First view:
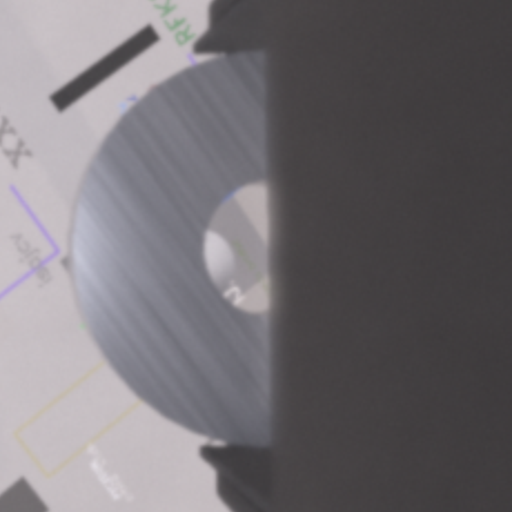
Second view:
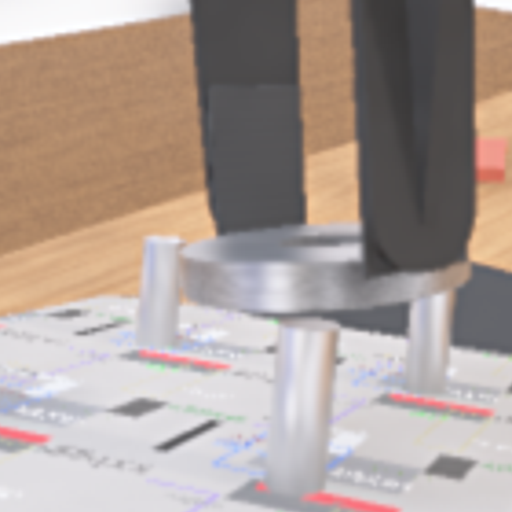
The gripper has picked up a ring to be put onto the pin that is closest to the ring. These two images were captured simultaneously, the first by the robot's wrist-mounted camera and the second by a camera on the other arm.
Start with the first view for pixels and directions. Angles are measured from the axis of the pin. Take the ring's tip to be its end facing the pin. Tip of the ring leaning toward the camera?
No

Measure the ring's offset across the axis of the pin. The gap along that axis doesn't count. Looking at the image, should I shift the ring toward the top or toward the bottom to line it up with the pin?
Shift it toward the bottom of the image.

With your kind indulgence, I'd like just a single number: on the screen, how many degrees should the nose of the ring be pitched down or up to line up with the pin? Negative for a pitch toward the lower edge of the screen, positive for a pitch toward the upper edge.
+2°

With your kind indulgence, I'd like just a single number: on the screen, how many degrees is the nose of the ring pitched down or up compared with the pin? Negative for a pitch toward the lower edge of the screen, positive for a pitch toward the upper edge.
-2°

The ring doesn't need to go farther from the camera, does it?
No, it doesn't.

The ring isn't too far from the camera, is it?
Yes, it is.

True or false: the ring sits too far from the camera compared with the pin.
True
